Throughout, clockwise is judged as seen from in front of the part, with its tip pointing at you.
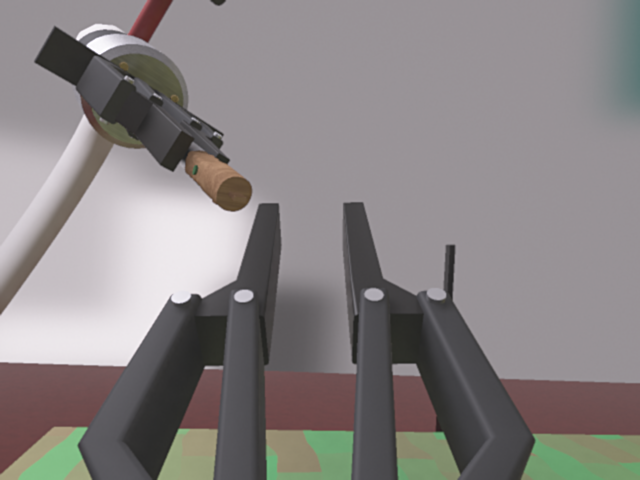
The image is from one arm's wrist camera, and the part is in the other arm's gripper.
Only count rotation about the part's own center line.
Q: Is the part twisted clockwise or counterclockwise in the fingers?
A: counterclockwise
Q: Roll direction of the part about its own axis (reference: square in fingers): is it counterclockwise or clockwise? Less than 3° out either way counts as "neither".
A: counterclockwise
